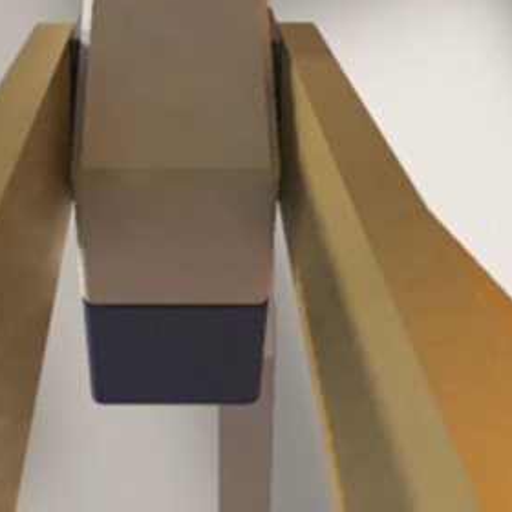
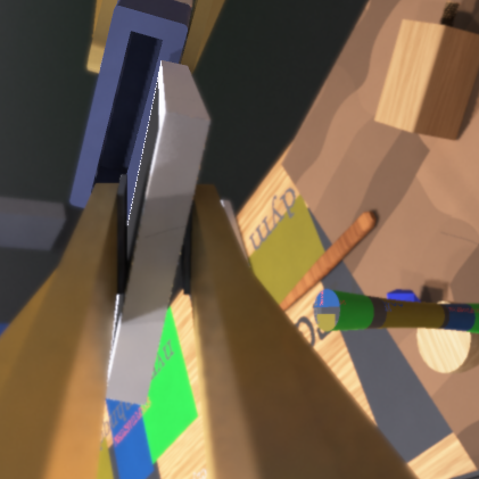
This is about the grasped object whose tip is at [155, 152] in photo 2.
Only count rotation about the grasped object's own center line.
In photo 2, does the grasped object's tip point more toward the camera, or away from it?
Away
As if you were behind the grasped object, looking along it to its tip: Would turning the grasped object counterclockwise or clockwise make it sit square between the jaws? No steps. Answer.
Counterclockwise
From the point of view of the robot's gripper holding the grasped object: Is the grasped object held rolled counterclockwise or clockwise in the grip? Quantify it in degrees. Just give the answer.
11.2 degrees clockwise
